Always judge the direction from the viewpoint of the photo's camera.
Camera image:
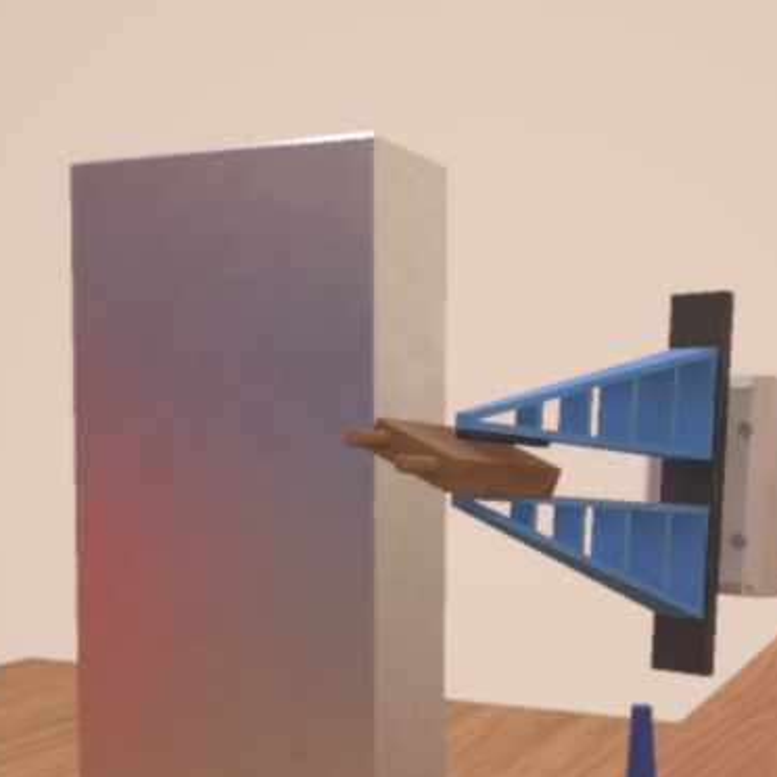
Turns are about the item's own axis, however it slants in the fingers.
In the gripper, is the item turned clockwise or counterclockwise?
clockwise

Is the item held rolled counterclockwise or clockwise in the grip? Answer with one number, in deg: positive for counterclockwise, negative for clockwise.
-20
